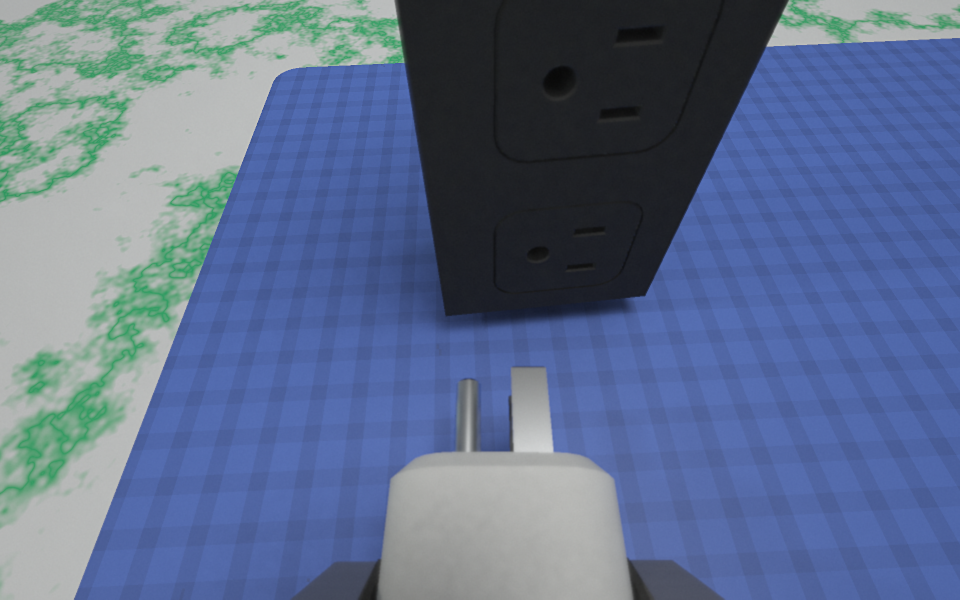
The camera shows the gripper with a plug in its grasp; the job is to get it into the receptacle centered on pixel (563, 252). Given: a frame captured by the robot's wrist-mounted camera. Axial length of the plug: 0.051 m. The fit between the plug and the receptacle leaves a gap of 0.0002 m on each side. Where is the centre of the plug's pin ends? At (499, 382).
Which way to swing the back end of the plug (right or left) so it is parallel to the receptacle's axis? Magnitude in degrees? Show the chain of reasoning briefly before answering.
Tip at (499, 382)
30 mm back along its center line: (502, 561)
If it were straight, that would be at (523, 560)
The difference has a component of 19.6 px left
At about 6.37 px/mm, that's 19.6 / 6.37 = 3.1 mm
Its back end leans asin(3.1 / 30) = 6° that way, so its tip points right
So: Right, 6°

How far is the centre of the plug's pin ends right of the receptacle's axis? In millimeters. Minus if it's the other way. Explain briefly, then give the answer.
Tip at (499, 382), receptacle at (563, 252)
Gap along the axis ≈ 29.5 mm
Pushed straight in, it lands at (482, 263)
Its miss has a component of 81.3 px left
Scale that way ≈ 4.37 px/mm
Offset = 81.3 / 4.37 = 18.6 mm
So: -18.6

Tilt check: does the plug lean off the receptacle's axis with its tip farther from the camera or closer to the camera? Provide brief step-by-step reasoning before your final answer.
If it were straight, the plug would be seen about 67° from end-on
It's seen about 65° from end-on
Its back end leans 67 - 65 = 2° closer to the camera, so its tip points farther from the camera
So: Farther
